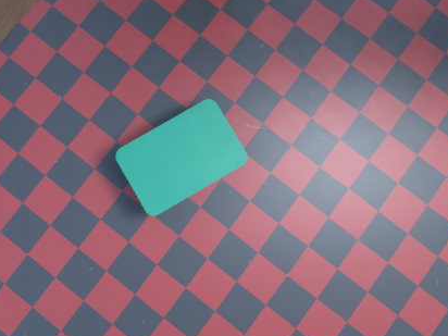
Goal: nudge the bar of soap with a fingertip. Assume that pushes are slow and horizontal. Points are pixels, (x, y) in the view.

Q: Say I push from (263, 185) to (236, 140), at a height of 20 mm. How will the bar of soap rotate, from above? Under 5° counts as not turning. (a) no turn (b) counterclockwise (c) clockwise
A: b
